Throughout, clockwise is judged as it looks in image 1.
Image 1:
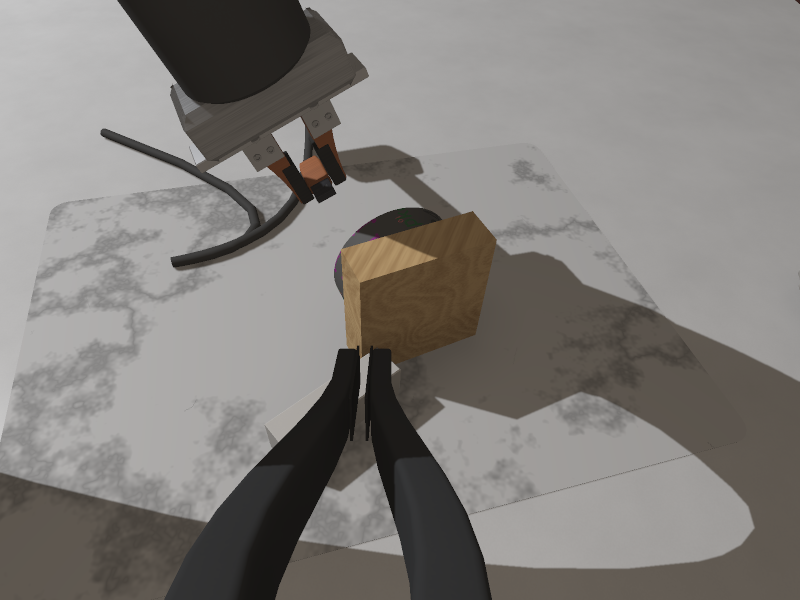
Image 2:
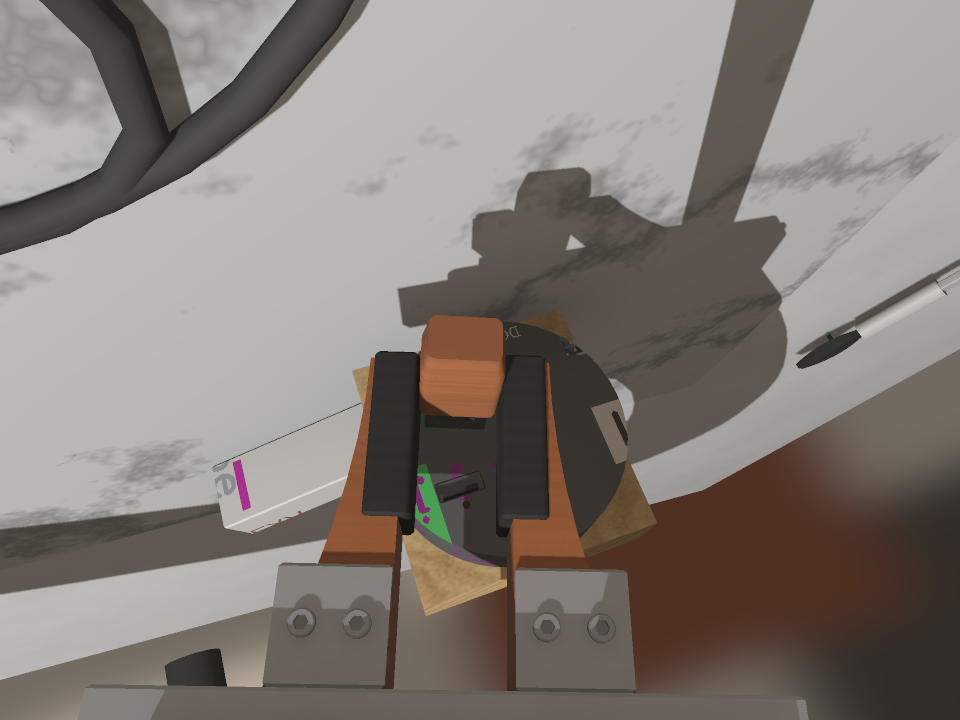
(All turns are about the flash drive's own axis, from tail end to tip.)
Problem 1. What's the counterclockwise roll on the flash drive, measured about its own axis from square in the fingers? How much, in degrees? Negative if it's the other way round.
0

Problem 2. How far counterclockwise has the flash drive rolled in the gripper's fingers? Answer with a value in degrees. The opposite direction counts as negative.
0
